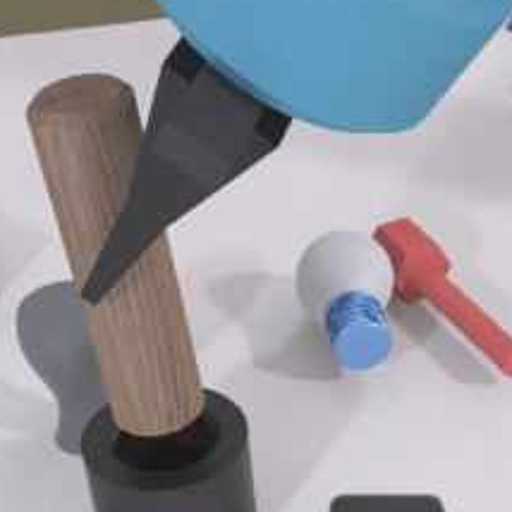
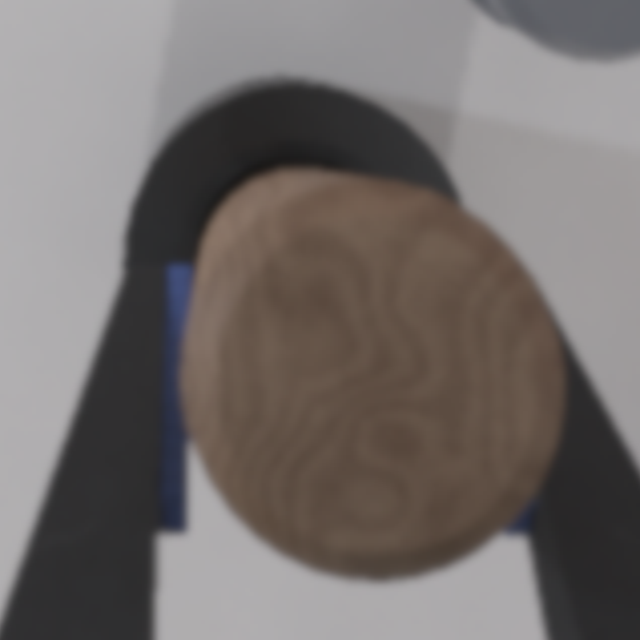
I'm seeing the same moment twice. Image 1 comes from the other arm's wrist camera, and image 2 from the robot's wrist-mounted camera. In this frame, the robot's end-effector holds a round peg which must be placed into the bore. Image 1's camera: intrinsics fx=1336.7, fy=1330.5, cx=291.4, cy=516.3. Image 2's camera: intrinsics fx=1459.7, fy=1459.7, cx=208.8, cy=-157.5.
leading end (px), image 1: (160,413)
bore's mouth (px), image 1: (164,435)
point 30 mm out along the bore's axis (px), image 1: (148,333)
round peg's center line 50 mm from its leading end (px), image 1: (113,229)
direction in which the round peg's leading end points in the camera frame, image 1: [0.14, 0.74, 0.66]
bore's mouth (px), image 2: (297,261)
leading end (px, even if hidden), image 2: (299,272)
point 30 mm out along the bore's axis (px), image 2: (316,310)
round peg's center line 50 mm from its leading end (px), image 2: (333,321)
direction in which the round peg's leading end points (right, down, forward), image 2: [0.01, 0.21, 0.98]
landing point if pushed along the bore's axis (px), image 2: (295,262)
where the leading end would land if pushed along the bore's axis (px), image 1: (164,435)

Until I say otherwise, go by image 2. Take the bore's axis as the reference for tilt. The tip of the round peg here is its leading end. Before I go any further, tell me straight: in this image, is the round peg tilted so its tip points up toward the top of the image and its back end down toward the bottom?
No
